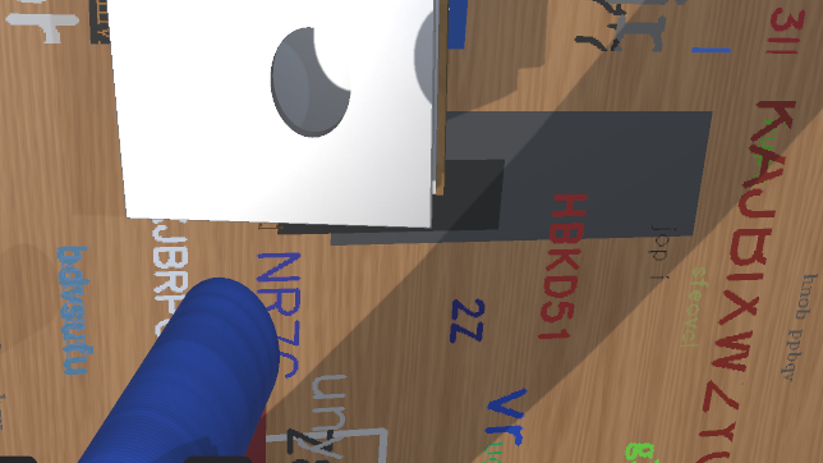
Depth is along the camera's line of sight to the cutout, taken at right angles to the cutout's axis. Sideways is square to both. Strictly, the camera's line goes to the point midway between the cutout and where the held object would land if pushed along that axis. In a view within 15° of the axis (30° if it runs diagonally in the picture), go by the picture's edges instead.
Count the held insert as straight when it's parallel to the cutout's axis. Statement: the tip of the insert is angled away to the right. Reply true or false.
true

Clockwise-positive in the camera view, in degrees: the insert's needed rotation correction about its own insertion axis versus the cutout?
2°

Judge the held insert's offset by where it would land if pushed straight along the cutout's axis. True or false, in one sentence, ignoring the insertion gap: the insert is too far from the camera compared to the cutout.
True, it is too far from the camera.

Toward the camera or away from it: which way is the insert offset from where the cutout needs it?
Away
